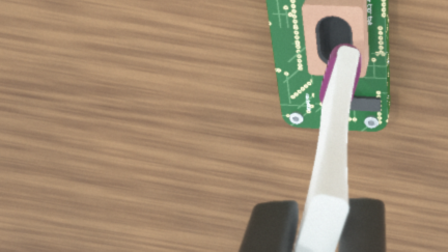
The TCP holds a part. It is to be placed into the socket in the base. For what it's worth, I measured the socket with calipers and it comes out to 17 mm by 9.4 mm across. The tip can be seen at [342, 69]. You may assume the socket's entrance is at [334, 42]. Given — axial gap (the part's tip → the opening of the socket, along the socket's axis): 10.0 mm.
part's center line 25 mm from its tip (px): [336, 108]
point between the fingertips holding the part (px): [320, 210]
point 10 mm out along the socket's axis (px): [327, 62]
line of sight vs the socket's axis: 36.8 degrees
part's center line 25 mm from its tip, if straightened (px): [323, 131]
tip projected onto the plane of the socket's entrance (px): [348, 49]
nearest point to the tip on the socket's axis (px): [327, 62]
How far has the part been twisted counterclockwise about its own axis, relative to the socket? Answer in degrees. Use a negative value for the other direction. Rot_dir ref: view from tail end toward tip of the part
-17.8
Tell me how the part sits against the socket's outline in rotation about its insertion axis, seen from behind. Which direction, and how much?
Clockwise, 17.8 degrees
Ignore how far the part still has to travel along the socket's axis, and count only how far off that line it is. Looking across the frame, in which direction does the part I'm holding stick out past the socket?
To the right.
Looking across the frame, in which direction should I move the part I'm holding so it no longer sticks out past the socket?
To the left.
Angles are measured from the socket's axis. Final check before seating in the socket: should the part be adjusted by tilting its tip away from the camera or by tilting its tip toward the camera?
It should be adjusted by tilting its tip 17.4° toward the camera.
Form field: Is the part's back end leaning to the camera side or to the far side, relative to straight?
The back end leans 17.4° to the camera side.
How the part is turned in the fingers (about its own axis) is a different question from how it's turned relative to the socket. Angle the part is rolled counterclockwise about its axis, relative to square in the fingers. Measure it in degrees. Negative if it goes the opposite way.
-17.8
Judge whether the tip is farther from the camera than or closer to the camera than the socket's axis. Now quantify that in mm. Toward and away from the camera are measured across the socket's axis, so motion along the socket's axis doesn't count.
1.1 mm farther
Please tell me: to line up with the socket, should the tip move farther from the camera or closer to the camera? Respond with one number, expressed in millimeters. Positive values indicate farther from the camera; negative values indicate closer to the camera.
-1.1
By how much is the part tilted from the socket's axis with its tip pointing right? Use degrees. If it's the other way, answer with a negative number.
-2.6
